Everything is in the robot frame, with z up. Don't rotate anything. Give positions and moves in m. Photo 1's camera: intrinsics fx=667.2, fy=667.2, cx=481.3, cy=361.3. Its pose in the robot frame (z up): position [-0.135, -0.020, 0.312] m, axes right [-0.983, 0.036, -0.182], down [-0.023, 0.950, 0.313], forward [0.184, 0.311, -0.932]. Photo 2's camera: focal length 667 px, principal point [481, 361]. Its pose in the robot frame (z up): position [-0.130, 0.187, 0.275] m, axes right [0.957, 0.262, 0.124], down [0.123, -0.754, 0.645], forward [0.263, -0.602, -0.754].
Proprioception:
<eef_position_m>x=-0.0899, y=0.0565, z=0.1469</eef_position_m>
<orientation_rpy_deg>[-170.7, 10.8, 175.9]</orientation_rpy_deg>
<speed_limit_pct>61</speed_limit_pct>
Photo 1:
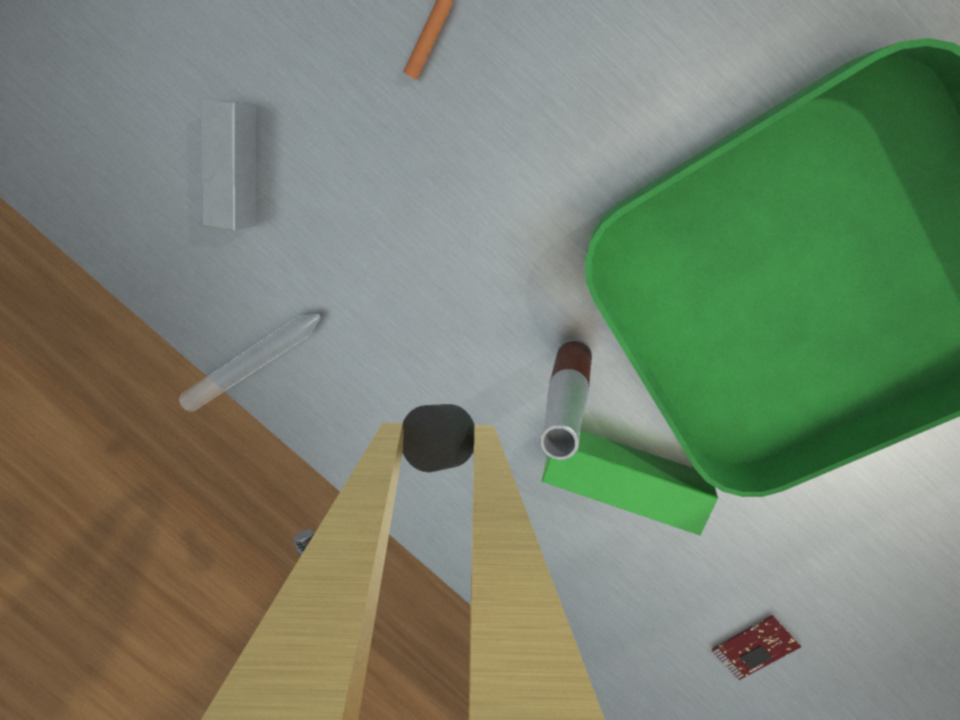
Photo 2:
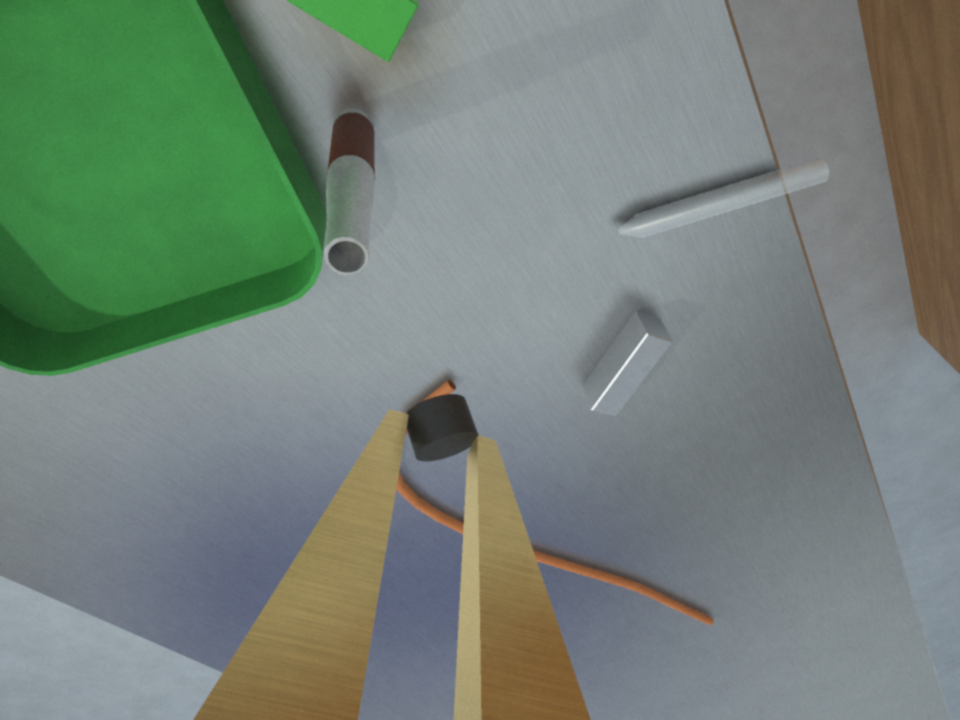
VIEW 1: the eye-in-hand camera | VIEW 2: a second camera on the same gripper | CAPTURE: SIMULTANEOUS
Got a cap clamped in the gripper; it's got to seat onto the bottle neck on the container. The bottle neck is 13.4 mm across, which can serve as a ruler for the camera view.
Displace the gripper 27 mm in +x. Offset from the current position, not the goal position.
x=0.0270, y=0.0000, z=0.0000
